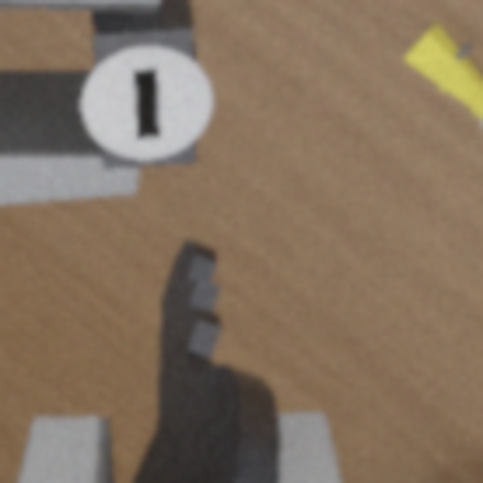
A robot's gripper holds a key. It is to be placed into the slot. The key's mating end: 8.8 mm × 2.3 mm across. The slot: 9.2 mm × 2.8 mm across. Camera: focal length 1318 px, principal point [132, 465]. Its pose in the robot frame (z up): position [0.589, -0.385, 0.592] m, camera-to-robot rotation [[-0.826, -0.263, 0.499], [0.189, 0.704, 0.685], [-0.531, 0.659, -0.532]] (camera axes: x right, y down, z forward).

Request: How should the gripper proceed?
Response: Swing the key's tail end 4.6° to the right, pivoting on its tip. Twist it 27.0° anticlockwise, as seen from its tail end. Shift the key 3 mm to the left and 1 mm away from the viewer. Then slide it straight in.

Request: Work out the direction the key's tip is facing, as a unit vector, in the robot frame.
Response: [0.50, -0.06, -0.87]

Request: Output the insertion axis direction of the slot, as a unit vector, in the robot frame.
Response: [0.56, -0.08, -0.82]

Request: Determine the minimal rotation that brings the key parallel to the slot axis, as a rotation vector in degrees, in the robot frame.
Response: [-1, -5, 0]

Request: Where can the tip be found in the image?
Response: [191, 251]

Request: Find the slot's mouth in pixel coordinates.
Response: [147, 104]

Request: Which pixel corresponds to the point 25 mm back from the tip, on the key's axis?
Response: [188, 435]

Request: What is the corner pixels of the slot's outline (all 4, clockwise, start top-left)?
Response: [132, 69], [157, 68], [160, 137], [136, 139]

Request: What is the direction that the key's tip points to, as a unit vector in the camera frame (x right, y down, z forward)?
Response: [0.04, -0.75, 0.66]

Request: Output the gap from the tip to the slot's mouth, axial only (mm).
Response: 27 mm

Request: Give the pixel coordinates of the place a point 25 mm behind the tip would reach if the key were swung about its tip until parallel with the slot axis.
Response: [211, 436]

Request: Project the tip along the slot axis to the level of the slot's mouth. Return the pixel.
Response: [173, 96]
